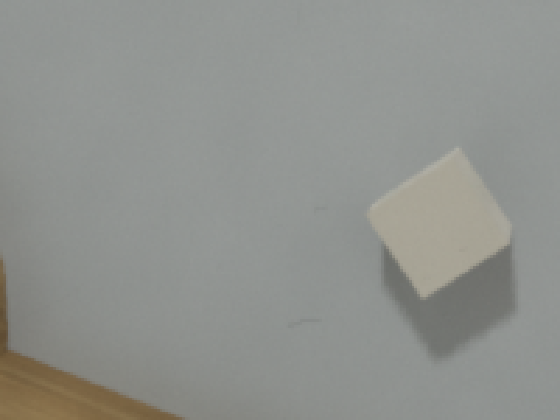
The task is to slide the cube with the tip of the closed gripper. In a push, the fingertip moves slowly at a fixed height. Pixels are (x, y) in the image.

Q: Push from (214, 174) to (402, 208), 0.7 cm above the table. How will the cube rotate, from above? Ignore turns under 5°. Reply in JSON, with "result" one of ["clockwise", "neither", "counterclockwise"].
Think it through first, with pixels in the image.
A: In the image, it goes mostly right.
The center of mass is at (441, 220).
The push's line passes through the center of mass.
Pushing right, through the center of mass, slides it with almost no turn.
Answer: {"result": "neither"}
